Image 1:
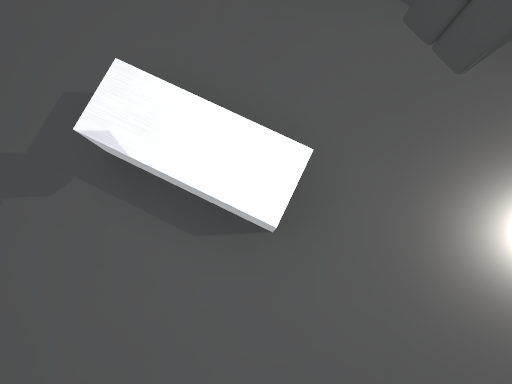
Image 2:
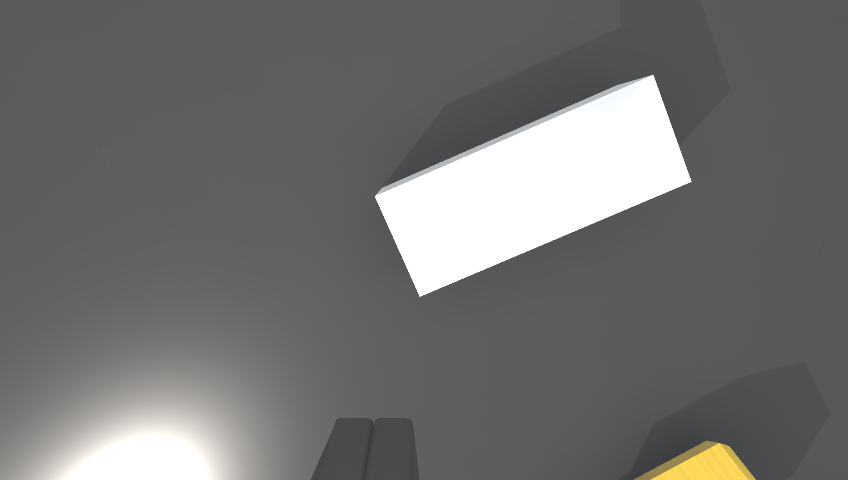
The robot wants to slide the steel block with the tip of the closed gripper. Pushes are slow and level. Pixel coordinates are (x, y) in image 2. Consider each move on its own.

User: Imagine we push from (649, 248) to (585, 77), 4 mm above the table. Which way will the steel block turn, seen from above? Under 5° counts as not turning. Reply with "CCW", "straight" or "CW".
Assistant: CCW

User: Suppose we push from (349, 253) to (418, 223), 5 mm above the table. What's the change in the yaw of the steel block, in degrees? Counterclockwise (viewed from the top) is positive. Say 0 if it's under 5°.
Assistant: 0

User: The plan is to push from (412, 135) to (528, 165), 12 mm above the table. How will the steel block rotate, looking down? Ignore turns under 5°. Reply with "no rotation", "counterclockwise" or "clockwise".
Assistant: no rotation

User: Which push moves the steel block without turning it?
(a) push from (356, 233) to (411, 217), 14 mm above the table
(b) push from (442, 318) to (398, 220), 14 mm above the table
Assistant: (a)

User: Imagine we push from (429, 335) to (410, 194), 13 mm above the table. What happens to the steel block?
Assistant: It slides, and turns clockwise by about 30° (seen from above).

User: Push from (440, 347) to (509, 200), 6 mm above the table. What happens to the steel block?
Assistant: It slides, and turns clockwise by about 25° (seen from above).

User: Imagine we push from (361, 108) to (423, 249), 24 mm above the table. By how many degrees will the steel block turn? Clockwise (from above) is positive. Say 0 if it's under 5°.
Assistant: -29

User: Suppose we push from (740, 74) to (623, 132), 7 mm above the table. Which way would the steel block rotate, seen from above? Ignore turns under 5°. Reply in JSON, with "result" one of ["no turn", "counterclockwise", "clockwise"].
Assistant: {"result": "no turn"}

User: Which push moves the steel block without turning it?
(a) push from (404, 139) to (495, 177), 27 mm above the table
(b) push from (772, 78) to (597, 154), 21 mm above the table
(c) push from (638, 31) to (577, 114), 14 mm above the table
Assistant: (b)
